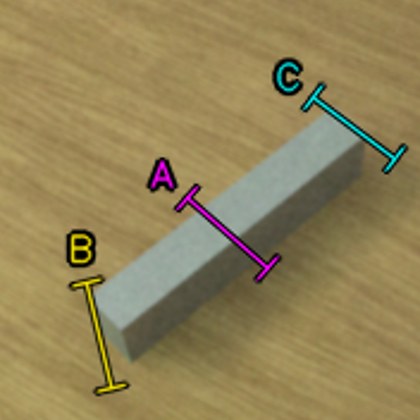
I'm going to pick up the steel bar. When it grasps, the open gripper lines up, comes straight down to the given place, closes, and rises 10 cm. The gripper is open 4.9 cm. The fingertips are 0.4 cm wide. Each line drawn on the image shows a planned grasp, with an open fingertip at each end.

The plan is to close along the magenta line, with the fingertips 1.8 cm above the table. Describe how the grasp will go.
It's held firmly, and lifts cleanly.
